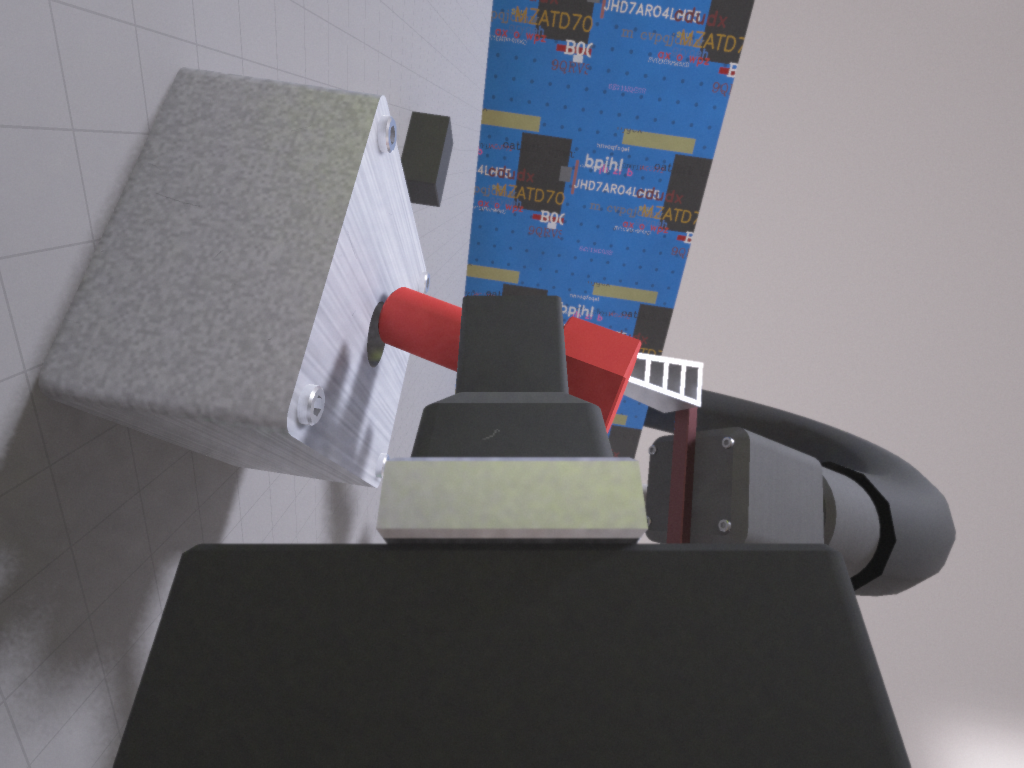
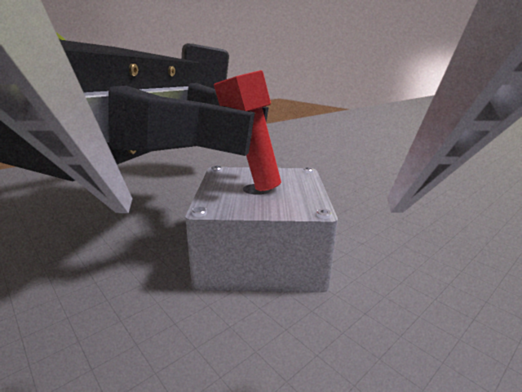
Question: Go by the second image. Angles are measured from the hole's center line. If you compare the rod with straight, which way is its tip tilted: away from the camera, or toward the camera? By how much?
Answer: Toward the camera, 8 degrees
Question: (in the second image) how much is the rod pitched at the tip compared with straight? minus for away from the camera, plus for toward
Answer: +8°
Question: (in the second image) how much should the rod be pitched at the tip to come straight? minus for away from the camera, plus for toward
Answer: -8°
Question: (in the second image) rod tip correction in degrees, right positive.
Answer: -16
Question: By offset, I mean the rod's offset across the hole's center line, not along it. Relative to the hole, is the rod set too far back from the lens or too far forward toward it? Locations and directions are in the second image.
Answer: Too far forward toward the lens, 1.3 mm.
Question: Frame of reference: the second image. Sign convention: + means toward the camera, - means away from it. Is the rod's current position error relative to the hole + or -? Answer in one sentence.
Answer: The error is +.
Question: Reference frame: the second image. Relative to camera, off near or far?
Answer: Near
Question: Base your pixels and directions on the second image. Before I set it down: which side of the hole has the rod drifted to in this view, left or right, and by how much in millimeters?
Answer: Right, 5.9 millimeters
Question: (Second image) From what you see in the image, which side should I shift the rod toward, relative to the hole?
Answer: The left
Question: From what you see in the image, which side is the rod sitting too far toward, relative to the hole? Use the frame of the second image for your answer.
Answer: The right
